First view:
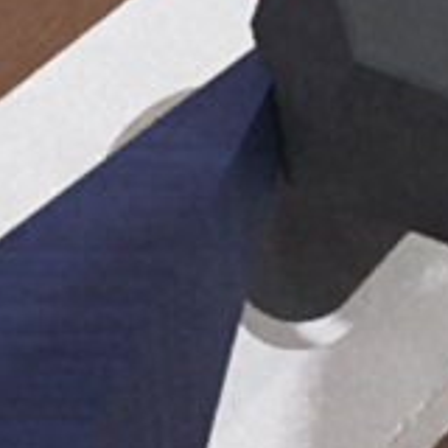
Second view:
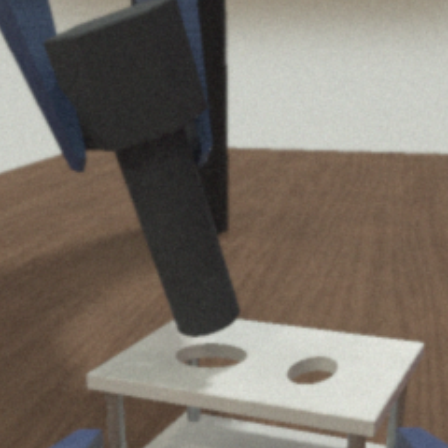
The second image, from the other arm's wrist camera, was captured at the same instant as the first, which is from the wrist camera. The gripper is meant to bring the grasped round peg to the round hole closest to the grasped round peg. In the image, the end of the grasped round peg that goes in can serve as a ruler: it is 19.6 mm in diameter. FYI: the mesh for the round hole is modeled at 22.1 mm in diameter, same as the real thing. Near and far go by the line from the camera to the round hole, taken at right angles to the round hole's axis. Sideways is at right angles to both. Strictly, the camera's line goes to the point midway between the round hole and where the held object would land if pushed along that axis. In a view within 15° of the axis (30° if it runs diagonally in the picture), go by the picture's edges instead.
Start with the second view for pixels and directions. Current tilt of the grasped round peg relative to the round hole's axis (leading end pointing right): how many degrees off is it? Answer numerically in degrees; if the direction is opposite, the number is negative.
17
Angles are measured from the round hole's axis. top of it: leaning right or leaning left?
left
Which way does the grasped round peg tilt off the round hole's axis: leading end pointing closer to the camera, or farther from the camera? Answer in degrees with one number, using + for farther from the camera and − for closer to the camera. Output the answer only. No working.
7
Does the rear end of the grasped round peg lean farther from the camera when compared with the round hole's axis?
No
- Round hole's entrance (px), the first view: (300, 277)
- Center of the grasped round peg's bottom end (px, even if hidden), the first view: (294, 257)
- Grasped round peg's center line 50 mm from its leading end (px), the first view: (390, 115)
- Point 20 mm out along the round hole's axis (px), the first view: (284, 234)
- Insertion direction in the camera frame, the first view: [0.02, 0.45, 0.89]
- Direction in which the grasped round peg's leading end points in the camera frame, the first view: [-0.29, 0.44, 0.85]
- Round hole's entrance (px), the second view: (211, 355)
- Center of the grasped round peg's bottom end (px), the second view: (209, 322)
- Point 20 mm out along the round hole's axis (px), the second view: (210, 290)
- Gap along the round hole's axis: 10.4 mm
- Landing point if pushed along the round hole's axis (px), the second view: (210, 355)
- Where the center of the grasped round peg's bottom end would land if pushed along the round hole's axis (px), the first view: (302, 278)
